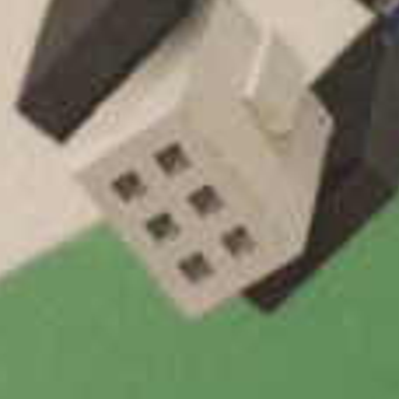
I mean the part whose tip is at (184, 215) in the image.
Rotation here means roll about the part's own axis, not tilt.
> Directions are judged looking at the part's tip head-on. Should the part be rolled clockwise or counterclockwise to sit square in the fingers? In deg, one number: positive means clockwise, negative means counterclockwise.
-12
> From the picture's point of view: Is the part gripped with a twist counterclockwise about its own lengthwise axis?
No
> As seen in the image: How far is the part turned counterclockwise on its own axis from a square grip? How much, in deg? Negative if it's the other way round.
-12
